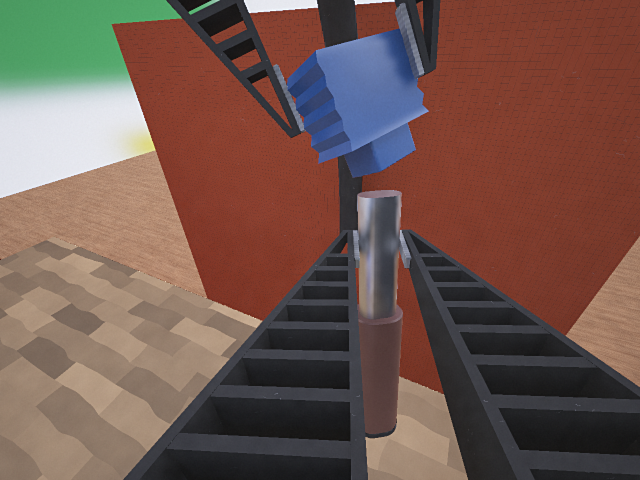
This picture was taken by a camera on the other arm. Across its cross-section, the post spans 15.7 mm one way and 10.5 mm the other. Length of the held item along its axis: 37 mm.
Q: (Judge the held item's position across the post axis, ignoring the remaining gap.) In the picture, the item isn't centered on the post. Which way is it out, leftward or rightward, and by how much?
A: Rightward, 1.4 mm
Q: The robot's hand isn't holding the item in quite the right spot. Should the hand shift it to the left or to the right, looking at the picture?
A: It should shift it to the left.
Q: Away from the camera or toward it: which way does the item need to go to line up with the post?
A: toward
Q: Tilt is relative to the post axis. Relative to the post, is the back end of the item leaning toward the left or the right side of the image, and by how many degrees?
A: Toward the left side, 20.6 degrees
